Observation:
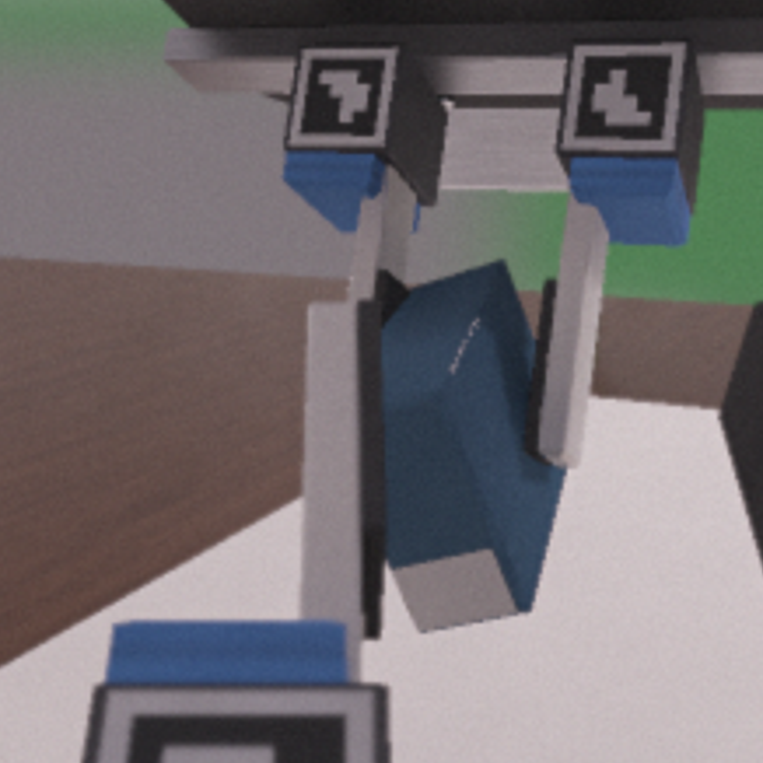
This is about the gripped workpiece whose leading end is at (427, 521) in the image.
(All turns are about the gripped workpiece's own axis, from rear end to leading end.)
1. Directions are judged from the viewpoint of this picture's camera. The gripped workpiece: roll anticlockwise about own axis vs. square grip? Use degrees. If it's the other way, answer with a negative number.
19

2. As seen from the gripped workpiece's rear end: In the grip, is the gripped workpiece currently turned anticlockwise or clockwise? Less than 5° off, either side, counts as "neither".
Clockwise

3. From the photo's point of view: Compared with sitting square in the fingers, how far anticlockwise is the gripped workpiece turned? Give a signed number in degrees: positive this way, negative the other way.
19

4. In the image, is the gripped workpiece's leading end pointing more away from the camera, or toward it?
Toward
